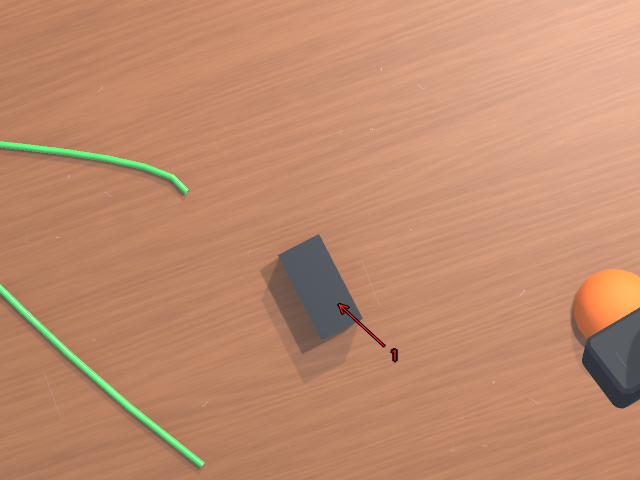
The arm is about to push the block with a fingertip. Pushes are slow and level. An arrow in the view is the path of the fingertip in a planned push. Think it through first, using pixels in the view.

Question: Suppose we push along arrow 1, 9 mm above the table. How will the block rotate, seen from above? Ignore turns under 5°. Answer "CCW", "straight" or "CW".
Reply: Center of mass: [320, 287]
Path: [383, 345] to [339, 304]
The line of the push goes through the center of mass.
That leaves almost no lever to turn it.
Answer: straight
